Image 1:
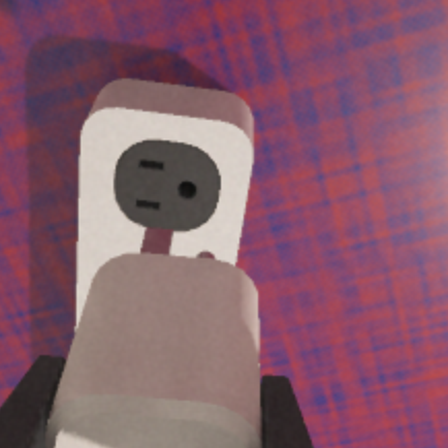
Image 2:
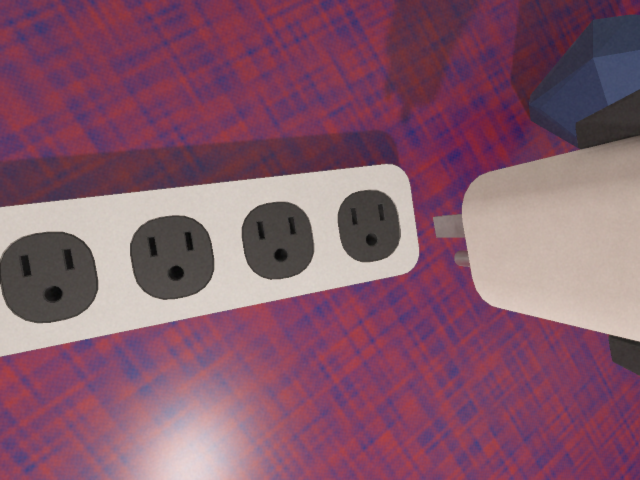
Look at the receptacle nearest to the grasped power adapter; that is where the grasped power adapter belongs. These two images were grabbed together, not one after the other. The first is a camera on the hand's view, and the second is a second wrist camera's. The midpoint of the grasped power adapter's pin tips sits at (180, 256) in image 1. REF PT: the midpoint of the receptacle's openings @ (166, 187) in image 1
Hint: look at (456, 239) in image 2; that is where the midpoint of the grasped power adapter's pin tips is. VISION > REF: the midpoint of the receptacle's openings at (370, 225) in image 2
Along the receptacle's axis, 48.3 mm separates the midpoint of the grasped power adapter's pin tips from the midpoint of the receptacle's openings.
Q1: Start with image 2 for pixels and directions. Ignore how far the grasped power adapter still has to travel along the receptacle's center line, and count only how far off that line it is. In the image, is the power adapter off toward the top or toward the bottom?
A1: Bottom

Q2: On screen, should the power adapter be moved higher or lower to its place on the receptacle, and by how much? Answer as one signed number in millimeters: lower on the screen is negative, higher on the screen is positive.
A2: +6.2 mm

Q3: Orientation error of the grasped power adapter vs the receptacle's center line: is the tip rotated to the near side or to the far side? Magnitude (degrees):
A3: 1° to the near side

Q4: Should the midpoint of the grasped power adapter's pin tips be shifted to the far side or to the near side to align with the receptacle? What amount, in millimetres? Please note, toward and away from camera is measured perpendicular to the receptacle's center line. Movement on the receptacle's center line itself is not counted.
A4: 7.5 mm to the near side

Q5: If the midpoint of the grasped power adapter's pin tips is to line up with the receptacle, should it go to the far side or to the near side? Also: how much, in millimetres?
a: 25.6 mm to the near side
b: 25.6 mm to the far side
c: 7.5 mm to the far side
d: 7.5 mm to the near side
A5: d

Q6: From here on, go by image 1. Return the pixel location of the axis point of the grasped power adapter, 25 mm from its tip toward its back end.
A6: (171, 318)

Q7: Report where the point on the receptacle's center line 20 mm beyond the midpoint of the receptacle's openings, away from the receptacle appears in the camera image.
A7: (160, 220)

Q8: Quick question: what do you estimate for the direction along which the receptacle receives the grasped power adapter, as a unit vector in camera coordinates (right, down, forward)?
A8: [0.06, -0.58, 0.81]

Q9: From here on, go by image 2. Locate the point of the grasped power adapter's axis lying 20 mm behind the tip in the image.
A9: (506, 239)

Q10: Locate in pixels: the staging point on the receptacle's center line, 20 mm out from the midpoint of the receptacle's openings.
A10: (391, 223)

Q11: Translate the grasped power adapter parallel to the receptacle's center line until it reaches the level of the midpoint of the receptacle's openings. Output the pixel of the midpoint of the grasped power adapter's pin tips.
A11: (386, 239)

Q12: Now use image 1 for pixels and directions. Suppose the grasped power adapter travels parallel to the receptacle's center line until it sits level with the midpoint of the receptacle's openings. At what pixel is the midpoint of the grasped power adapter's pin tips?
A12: (193, 169)
